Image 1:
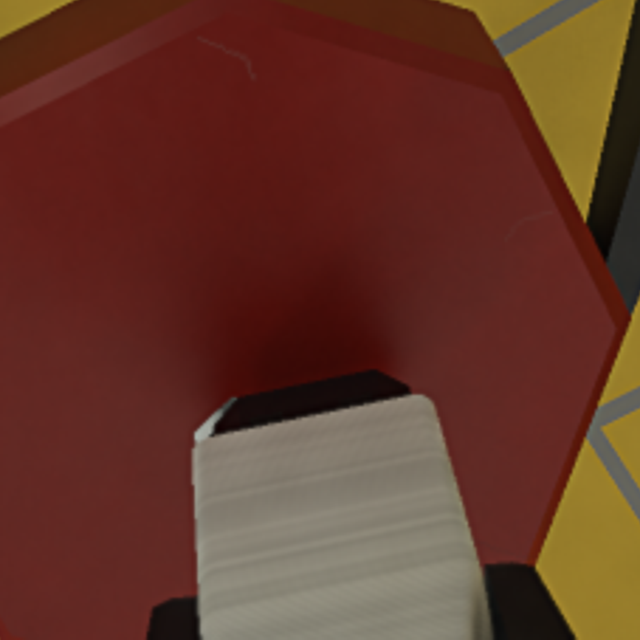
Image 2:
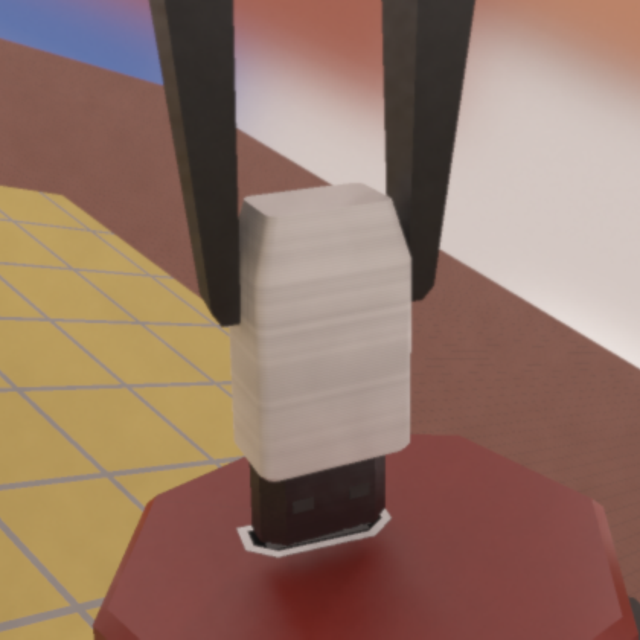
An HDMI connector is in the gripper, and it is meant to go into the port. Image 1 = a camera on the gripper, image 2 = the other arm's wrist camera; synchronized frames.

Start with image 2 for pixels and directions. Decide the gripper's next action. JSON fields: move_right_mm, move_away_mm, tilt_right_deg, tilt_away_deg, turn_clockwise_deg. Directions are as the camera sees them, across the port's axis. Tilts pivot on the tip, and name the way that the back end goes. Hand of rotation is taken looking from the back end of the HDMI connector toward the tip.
{"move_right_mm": -0.6, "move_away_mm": 3.0, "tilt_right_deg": -1, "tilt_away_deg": 0, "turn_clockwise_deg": 7}
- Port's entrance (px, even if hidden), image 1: (307, 431)
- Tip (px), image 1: (311, 410)
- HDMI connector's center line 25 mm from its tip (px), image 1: (345, 618)
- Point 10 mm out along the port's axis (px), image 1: (323, 505)
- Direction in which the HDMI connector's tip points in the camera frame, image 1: [-0.10, -0.21, 0.97]
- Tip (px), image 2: (323, 524)
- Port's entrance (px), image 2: (317, 529)
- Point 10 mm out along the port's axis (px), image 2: (313, 445)
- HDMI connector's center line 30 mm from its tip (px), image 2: (318, 248)
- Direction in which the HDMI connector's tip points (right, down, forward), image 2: [0.01, 0.96, 0.28]
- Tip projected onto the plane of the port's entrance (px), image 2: (324, 545)
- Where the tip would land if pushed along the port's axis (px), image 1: (308, 393)
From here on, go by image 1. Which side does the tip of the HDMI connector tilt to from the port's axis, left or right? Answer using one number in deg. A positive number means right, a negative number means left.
+1
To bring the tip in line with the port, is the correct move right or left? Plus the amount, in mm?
Left, 0.6 mm
